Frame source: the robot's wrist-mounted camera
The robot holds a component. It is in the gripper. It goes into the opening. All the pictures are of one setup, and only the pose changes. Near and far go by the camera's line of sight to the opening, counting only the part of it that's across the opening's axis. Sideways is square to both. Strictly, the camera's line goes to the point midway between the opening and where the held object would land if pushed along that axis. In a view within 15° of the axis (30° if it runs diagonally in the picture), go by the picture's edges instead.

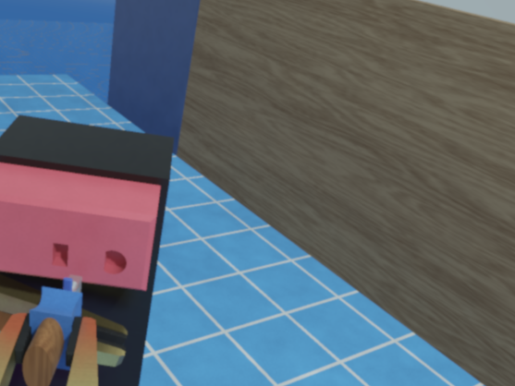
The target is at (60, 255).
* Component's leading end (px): (75, 284)
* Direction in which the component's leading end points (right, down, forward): [0.10, -0.50, 0.86]

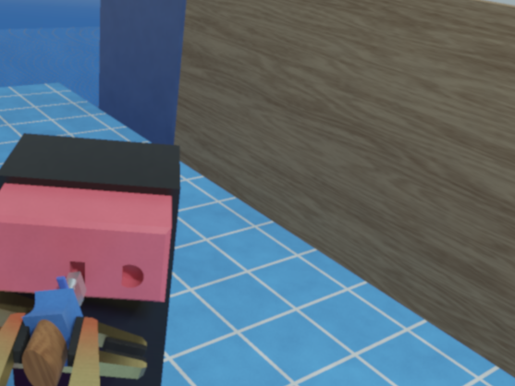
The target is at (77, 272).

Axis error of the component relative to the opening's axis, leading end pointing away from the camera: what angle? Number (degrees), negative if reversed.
-4.2
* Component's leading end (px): (78, 280)
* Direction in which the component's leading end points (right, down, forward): [0.11, -0.56, 0.82]

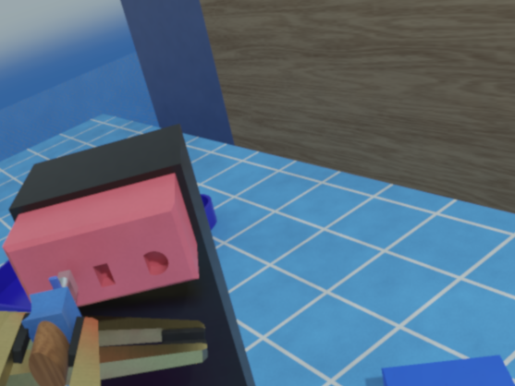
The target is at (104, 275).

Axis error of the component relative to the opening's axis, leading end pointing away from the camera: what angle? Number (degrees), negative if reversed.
-3.6
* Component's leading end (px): (68, 279)
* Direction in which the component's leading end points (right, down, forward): [-0.01, -0.58, 0.82]
